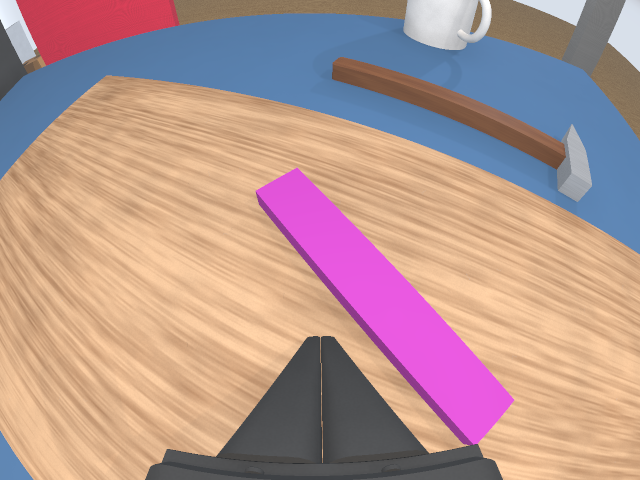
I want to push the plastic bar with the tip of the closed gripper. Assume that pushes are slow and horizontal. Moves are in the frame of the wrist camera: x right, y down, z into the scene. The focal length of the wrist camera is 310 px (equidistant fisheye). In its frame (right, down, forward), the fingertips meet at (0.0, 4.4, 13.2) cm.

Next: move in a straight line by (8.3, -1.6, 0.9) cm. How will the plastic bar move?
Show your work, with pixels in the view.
The push goes from (320, 339) to (483, 293).
In the view, it goes mostly right.
The center of mass is at (375, 294).
The push's line passes below the center of mass.
Pushing right, below the center of mass, turns it counterclockwise.
Answer: It slides, and turns counterclockwise by about 35° (seen from above).
